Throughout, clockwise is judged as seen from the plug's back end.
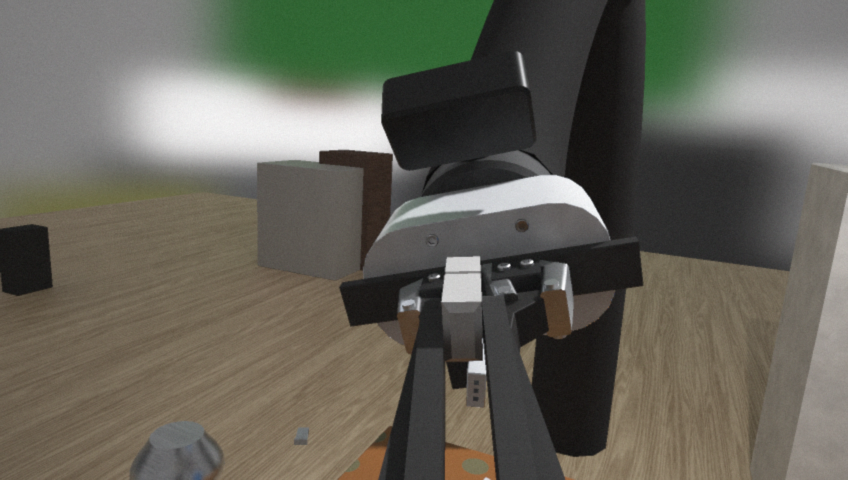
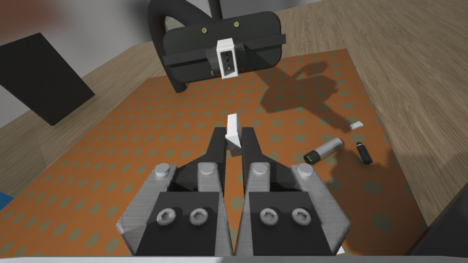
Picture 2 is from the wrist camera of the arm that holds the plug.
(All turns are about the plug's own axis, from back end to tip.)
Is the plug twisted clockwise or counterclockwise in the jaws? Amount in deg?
counterclockwise, 13.0°

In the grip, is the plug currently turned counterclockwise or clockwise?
counterclockwise

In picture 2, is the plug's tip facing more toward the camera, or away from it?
away
